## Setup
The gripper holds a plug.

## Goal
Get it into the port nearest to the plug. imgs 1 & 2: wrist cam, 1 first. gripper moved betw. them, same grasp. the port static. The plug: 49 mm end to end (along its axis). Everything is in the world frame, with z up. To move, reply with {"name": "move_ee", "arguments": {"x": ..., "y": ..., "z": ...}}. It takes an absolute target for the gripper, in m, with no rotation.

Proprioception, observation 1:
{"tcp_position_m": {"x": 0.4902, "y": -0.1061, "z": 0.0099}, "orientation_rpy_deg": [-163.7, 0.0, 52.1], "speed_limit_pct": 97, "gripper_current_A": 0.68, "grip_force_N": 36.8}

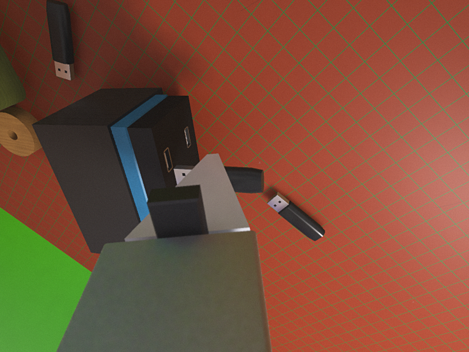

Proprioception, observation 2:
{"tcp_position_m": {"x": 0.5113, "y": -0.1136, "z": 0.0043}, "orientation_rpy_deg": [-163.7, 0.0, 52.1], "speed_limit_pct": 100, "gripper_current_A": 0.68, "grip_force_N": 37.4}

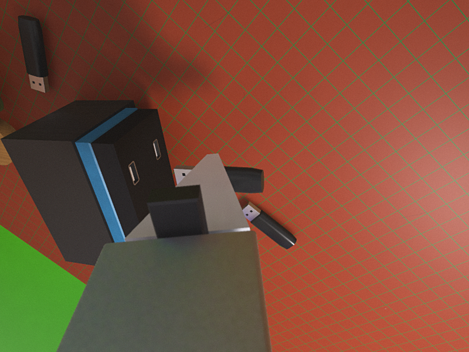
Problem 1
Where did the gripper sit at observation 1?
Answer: {"x": 0.4902, "y": -0.1061, "z": 0.0099}
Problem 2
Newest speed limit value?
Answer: 100%
